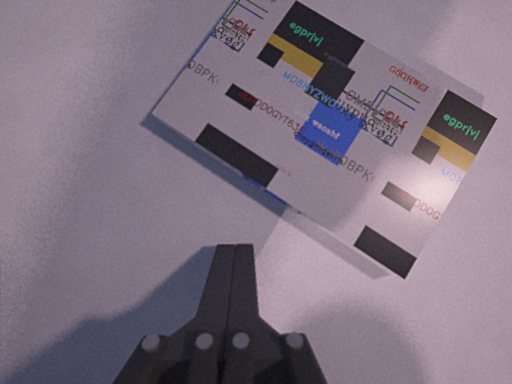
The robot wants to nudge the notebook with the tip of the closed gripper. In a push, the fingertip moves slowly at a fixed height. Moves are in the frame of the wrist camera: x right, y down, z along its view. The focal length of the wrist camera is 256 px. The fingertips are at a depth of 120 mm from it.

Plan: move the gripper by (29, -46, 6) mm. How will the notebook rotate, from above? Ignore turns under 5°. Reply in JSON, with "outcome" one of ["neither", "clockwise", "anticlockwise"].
{"outcome": "neither"}

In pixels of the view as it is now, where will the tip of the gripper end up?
(295, 159)
